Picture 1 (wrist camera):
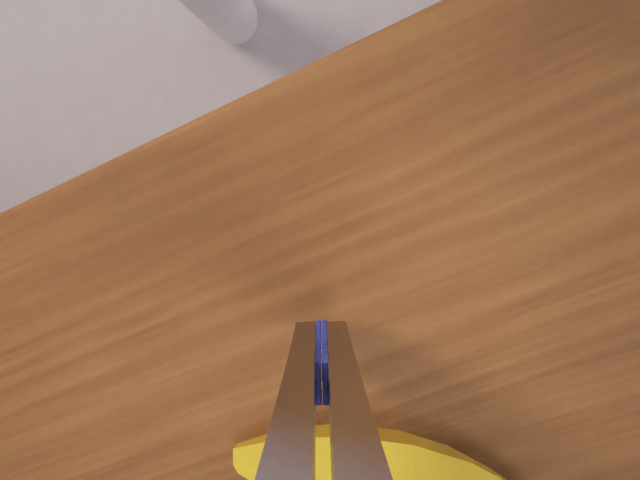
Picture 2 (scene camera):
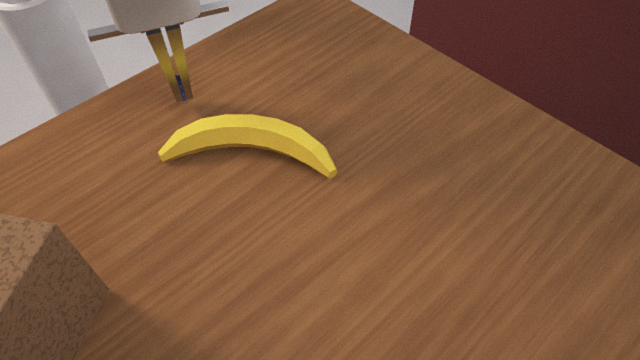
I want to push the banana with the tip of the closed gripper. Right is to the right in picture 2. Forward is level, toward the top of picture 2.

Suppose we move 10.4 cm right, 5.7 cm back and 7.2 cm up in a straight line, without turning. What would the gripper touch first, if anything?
Nothing
